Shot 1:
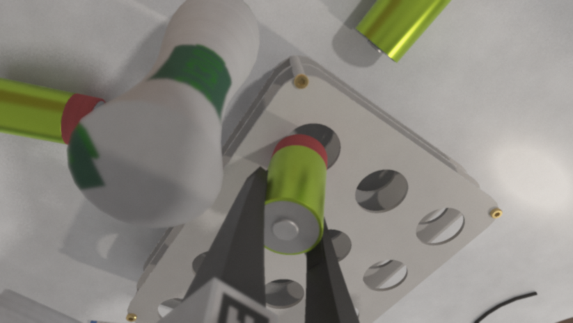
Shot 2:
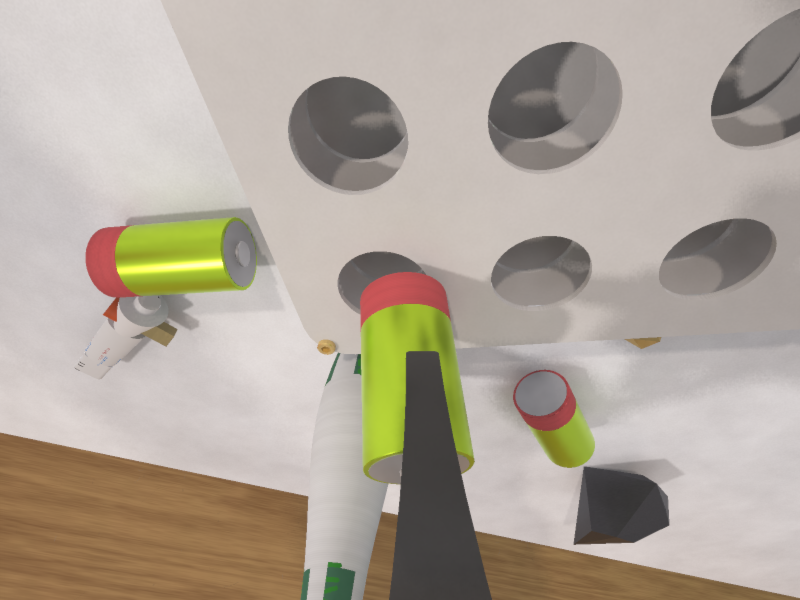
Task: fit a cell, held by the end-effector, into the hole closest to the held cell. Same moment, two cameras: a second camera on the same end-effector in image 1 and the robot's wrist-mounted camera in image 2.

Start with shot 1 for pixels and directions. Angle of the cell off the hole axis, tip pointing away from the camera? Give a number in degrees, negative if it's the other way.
+3
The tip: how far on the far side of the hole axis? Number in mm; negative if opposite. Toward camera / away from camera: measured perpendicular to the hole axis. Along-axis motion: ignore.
+1.7
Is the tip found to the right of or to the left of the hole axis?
left
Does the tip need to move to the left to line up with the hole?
no
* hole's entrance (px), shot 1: [311, 150]
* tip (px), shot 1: [299, 158]
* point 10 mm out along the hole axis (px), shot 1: [314, 160]
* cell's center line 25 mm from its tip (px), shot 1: [293, 188]
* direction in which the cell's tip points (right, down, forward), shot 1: [0.13, -0.49, 0.86]
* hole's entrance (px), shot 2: [383, 288]
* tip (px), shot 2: [403, 299]
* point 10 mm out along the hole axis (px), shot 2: [380, 311]
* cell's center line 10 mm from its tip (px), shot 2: [405, 327]
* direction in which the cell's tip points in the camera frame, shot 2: [-0.07, -0.79, 0.62]
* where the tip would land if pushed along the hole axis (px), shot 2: [403, 294]
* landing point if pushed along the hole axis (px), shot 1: [299, 156]
